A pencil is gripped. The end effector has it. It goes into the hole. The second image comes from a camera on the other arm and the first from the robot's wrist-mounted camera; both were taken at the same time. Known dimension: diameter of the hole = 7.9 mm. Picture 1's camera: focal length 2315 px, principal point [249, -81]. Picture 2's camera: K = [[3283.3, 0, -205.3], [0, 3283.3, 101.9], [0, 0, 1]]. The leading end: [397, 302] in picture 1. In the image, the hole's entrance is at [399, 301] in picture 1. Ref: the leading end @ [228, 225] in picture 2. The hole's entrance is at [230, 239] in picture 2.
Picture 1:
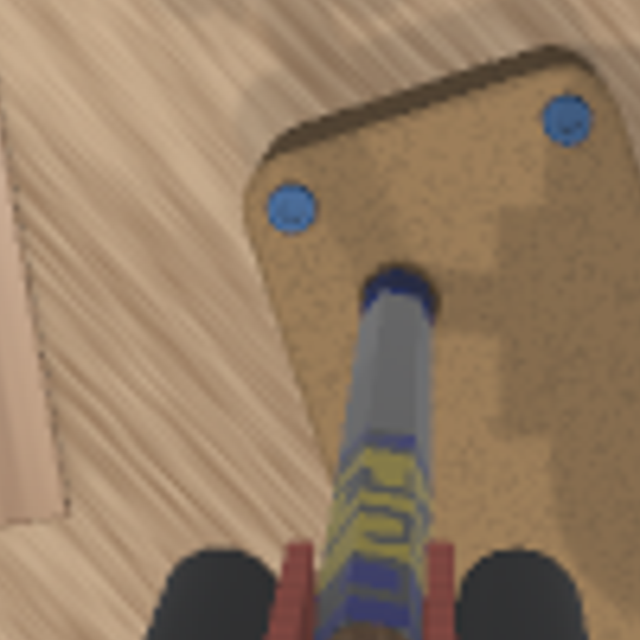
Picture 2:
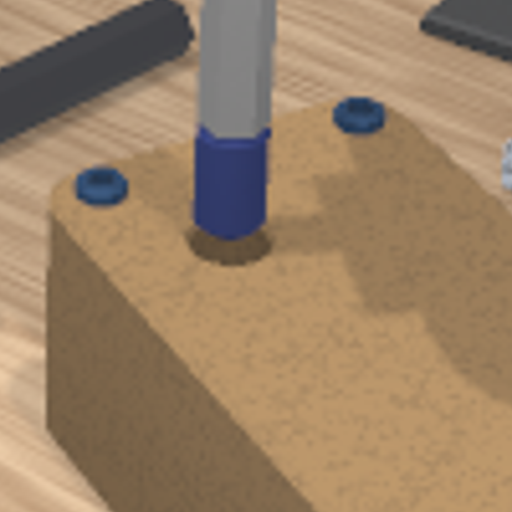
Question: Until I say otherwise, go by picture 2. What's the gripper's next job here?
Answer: It's lined up and straight, so push it straight in.
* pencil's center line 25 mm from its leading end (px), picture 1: [393, 353]
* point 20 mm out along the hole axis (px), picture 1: [396, 341]
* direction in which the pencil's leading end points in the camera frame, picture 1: [0.08, -0.02, 1.00]
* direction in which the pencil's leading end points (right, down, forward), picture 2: [0.03, 0.84, 0.54]
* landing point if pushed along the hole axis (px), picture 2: [228, 238]
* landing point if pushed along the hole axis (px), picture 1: [398, 299]
